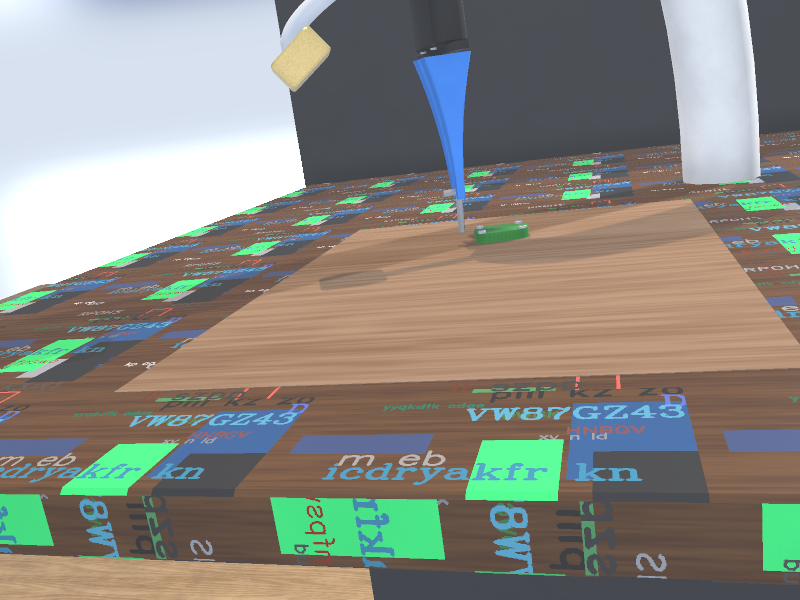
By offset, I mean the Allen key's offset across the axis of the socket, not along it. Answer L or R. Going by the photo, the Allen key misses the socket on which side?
L
